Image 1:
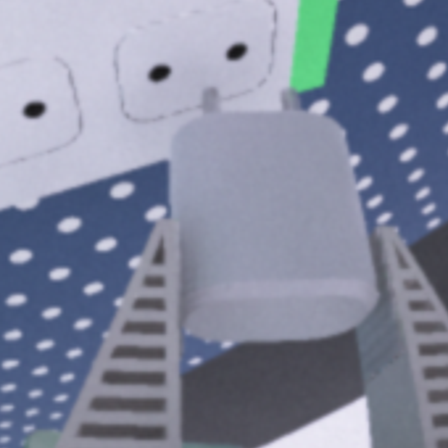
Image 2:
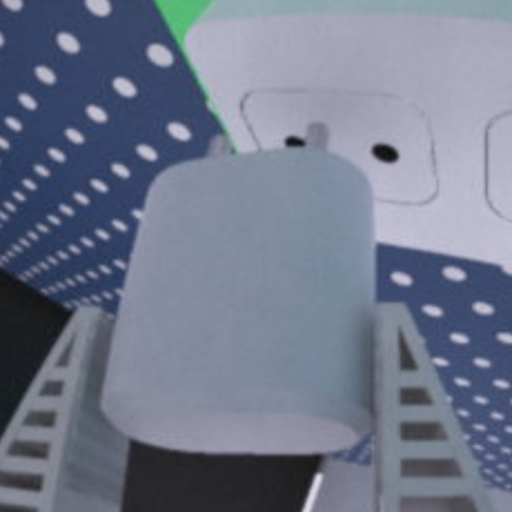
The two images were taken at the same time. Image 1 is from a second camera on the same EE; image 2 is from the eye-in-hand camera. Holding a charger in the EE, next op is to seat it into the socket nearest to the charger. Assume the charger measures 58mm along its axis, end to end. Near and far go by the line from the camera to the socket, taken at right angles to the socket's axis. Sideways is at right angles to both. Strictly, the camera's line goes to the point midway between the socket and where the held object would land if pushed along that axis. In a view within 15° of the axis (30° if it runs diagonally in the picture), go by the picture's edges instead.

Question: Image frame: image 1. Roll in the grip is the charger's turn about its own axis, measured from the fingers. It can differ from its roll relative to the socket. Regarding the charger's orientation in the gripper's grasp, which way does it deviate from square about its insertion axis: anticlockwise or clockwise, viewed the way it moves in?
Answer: Anticlockwise
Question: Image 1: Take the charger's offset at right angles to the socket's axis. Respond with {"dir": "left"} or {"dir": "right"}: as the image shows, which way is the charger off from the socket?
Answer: {"dir": "right"}
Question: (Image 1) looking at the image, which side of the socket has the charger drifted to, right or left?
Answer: right
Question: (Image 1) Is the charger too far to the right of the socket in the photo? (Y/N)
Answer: Y
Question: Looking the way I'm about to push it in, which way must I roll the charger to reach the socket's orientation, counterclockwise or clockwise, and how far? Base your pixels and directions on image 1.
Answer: Counterclockwise, 4°.
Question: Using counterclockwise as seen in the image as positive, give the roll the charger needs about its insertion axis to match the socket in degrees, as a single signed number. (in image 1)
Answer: 4
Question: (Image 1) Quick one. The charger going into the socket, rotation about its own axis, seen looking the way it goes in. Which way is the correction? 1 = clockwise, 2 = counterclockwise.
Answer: 2
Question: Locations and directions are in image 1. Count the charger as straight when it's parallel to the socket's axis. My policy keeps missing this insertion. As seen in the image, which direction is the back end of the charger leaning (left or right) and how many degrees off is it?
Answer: Left, 16 degrees
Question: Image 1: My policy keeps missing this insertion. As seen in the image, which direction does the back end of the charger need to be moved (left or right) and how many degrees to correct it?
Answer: Right, 16 degrees
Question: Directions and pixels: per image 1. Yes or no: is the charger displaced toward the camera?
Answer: No
